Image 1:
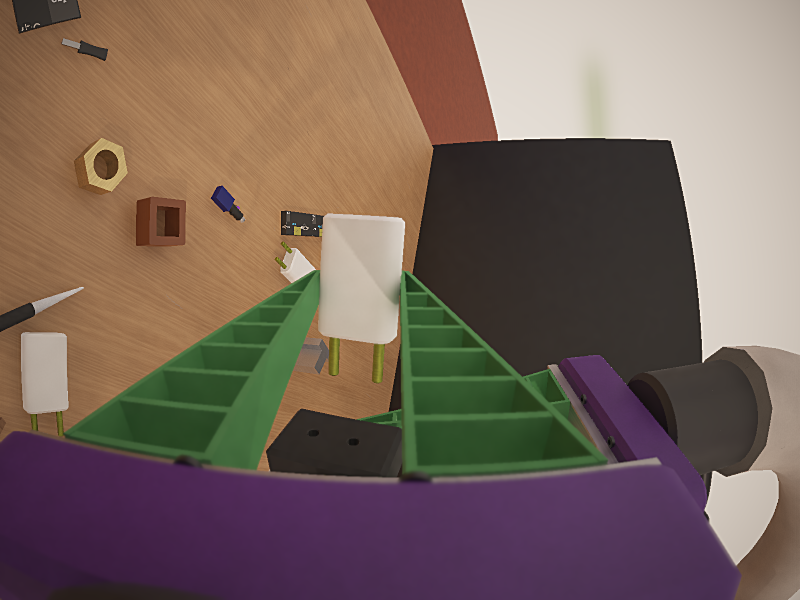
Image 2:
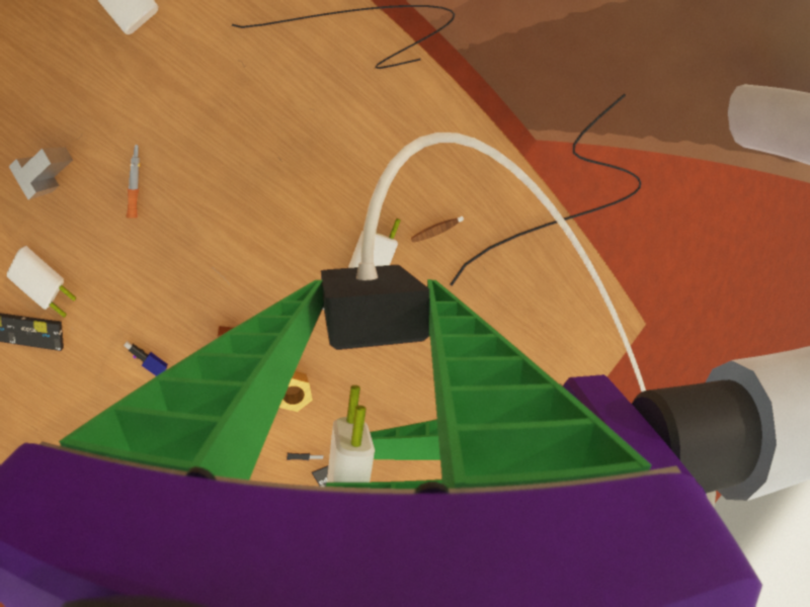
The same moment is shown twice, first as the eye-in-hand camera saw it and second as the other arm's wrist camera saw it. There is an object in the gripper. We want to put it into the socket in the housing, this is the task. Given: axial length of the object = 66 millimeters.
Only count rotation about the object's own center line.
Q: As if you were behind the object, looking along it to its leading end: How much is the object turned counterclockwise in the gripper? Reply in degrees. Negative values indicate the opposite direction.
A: -14
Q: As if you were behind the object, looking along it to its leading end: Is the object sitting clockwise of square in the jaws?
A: yes
